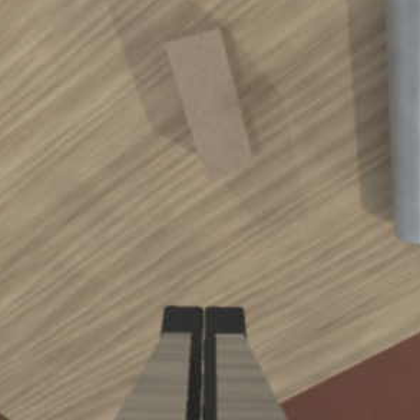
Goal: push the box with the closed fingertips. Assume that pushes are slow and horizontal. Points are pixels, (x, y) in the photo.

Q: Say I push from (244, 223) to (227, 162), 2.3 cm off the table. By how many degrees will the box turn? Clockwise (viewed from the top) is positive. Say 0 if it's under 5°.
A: 0
